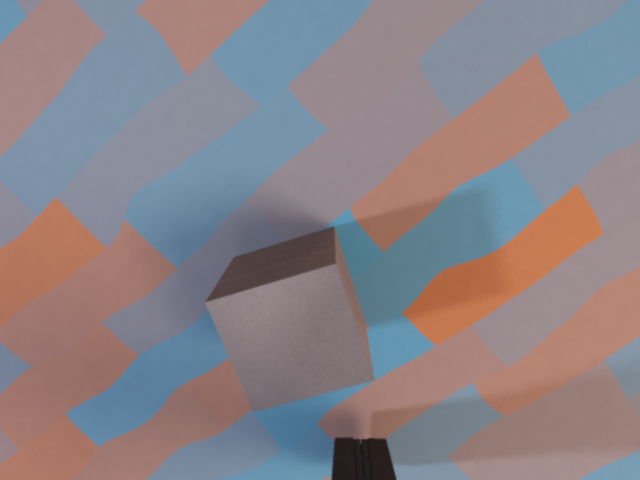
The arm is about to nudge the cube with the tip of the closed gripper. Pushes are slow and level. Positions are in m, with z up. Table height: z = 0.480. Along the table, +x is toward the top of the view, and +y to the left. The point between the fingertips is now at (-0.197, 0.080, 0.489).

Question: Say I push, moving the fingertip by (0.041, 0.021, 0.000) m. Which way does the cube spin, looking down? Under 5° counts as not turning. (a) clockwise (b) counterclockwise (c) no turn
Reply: a
